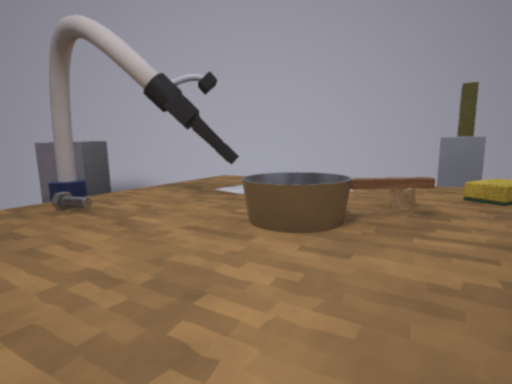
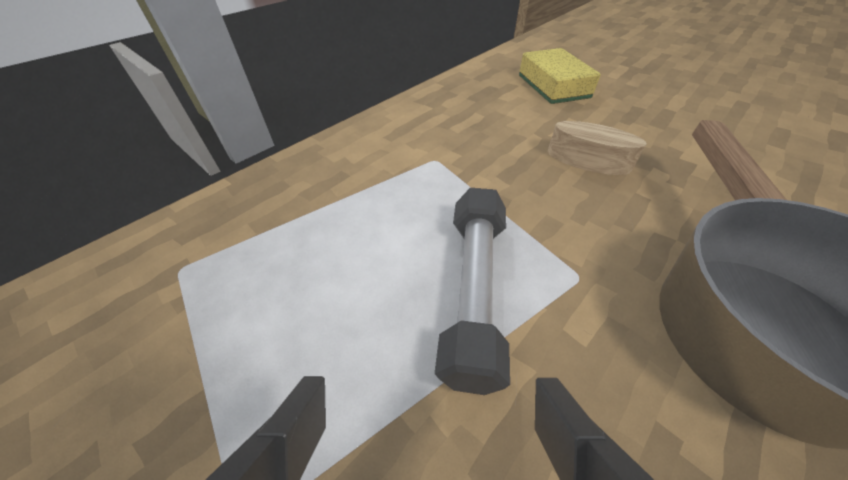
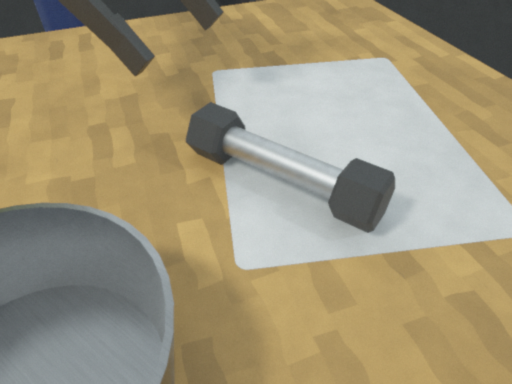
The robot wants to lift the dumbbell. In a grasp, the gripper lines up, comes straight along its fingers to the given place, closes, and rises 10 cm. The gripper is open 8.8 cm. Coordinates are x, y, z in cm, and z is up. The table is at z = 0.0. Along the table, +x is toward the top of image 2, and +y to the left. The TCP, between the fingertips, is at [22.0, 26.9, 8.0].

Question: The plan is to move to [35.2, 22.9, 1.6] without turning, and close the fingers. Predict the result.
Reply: It's held firmly, and lifts cleanly.

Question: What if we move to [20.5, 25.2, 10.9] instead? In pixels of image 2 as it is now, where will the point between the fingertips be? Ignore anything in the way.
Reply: [483, 428]

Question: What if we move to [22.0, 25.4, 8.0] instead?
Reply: [467, 403]
